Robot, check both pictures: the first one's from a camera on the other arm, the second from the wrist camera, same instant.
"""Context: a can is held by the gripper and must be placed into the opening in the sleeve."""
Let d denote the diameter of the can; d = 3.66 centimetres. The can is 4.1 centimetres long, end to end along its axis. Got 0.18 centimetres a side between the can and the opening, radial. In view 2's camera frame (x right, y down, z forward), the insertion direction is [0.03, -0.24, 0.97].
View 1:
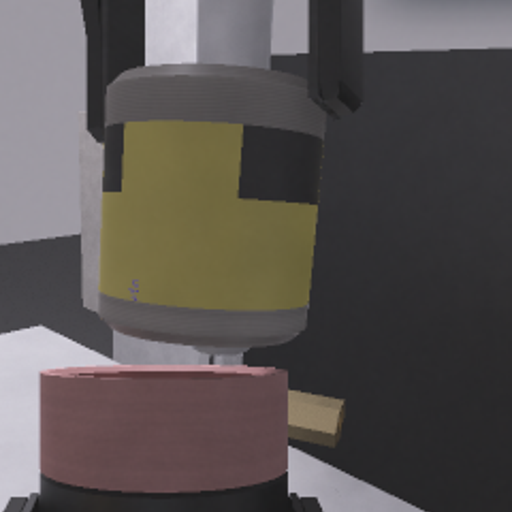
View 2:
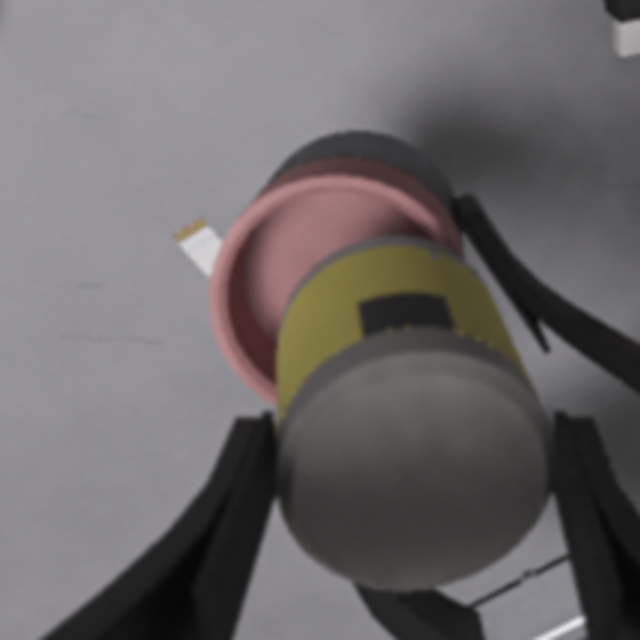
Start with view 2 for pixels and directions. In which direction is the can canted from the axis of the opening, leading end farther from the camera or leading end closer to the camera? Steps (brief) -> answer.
Leading end at (388,332)
30 mm back along its center line: (410,436)
If it were straight, that would be at (378,414)
The difference has a component of 17.4 px farther from the camera
At about 6.69 px/mm, that's 17.4 / 6.69 = 2.6 mm
Its back end leans asin(2.6 / 30) = 5° that way, so its leading end points closer to the camera
Answer: Closer
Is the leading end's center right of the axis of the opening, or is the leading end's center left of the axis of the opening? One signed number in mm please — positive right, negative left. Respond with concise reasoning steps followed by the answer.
Leading end at (388,332), opening at (338,304)
Gap along the axis ≈ 7.8 mm
Pushed straight in, it lands at (390,315)
Its miss has a component of 52.9 px right
Scale that way ≈ 5.71 px/mm
Offset = 52.9 / 5.71 = 9.3 mm
Answer: 9.3
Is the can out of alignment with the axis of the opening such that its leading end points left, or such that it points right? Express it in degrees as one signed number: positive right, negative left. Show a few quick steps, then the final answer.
Leading end at (388,332)
30 mm back along its center line: (410,436)
If it were straight, that would be at (378,414)
The difference has a component of 35.8 px right
At about 7.3 px/mm, that's 35.8 / 7.3 = 4.9 mm
Its back end leans asin(4.9 / 30) = 9° that way, so its leading end points left
Answer: -9
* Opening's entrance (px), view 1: (164,370)
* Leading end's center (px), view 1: (200,328)
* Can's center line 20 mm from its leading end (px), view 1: (208,214)
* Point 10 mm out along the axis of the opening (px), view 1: (164,317)
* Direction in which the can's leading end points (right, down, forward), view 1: [-0.06, 0.98, 0.19]
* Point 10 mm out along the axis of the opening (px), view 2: (332,325)
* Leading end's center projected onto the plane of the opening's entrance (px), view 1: (200,372)
